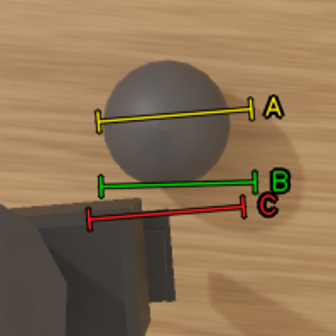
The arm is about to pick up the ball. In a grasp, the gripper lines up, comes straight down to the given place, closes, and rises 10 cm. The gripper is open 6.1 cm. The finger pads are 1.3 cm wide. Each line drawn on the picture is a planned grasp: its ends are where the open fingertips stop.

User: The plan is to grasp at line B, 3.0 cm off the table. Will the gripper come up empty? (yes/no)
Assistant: yes
